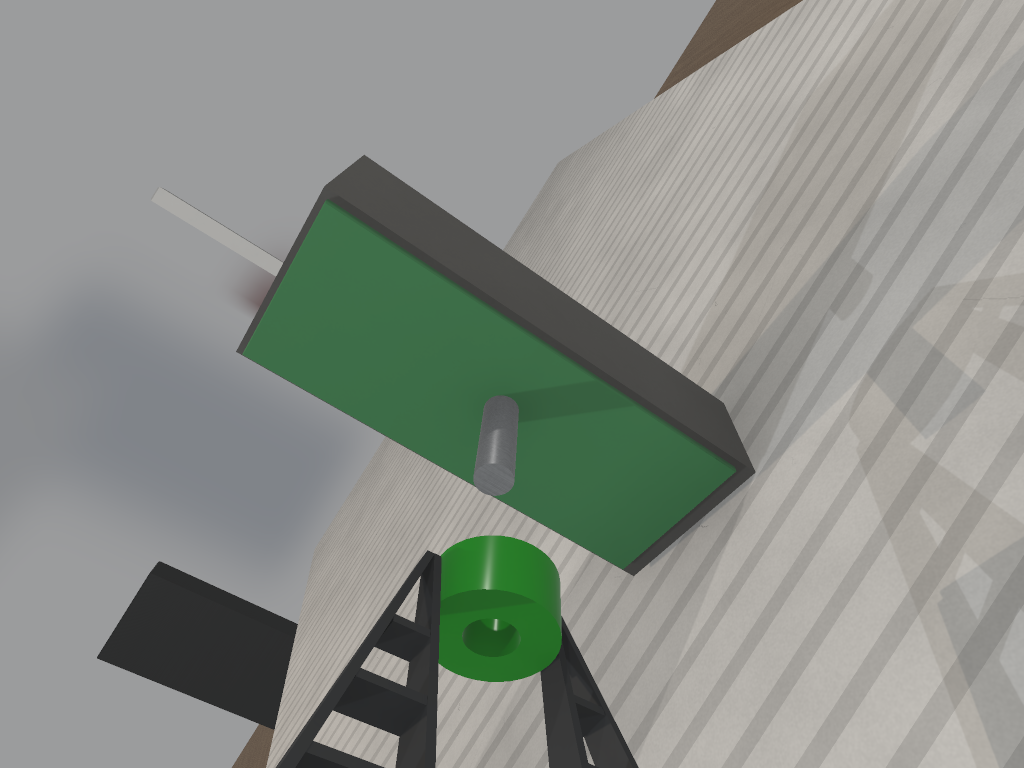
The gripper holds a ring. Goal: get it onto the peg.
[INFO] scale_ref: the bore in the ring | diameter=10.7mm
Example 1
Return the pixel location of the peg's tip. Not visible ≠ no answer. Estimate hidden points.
(493, 479)

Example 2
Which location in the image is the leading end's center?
(496, 581)

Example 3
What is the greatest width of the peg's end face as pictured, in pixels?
41 px

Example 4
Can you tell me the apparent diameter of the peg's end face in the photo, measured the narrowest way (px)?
32 px

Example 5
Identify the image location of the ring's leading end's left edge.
(432, 575)

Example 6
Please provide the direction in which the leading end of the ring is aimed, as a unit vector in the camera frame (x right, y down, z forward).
[0.04, -0.51, 0.86]

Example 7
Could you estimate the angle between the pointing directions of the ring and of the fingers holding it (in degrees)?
9°

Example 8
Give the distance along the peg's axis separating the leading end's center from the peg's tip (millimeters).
29.0 mm

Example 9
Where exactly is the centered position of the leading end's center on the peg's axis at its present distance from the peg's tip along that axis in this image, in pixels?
(483, 572)

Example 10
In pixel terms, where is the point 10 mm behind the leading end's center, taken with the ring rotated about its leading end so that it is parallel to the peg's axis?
(492, 622)

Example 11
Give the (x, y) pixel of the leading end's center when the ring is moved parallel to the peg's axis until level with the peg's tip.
(503, 488)

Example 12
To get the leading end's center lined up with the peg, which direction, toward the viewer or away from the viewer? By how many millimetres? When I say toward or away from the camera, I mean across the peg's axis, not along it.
toward, 2.3 mm

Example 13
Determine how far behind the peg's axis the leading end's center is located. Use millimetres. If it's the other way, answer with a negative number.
2.3

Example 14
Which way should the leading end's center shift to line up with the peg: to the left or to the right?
left

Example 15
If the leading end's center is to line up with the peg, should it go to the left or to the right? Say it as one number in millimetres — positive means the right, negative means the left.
-2.6
